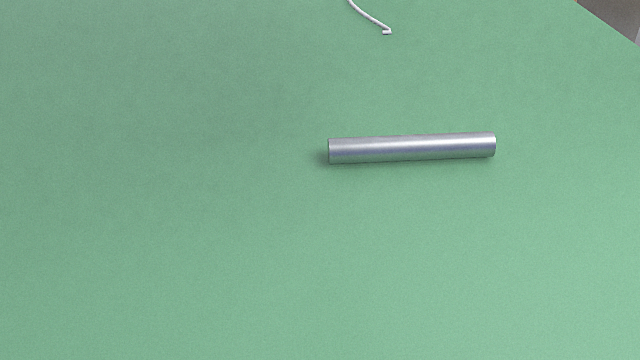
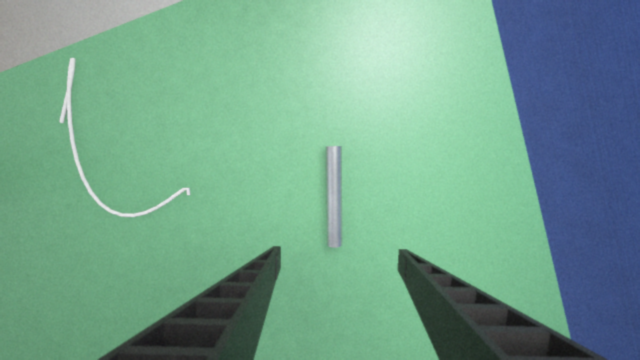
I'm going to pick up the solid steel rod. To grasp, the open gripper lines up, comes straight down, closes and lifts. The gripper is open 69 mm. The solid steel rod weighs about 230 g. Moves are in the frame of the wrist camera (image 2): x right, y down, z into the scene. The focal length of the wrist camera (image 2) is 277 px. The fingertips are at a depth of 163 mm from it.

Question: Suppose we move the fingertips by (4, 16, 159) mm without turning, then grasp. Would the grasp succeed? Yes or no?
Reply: Yes

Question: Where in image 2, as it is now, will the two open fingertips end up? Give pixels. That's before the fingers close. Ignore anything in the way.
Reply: (304, 232) and (363, 233)

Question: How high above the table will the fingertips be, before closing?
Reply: 6 mm
